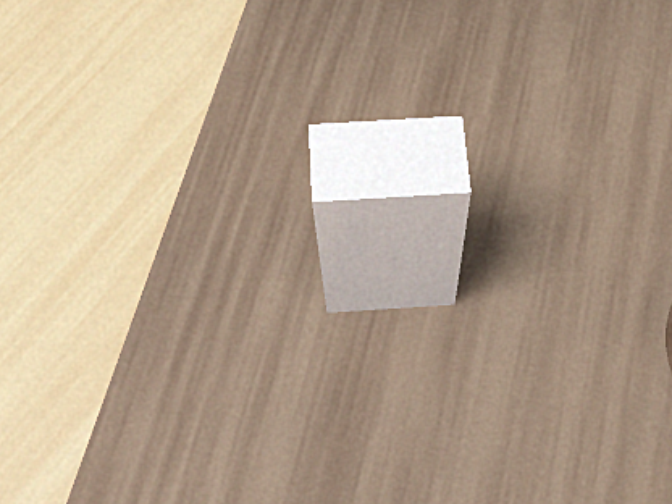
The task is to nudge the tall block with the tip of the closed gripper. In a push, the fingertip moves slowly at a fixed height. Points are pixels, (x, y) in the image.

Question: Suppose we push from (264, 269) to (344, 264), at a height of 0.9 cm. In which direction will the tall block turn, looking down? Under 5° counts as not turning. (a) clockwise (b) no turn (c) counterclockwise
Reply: b
